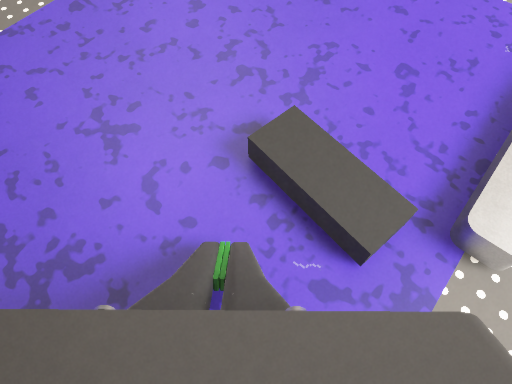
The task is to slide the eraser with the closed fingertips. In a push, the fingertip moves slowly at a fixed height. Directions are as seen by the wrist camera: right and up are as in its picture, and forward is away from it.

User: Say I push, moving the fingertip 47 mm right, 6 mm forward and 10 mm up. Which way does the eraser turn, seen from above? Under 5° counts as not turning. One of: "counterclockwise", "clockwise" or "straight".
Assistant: counterclockwise
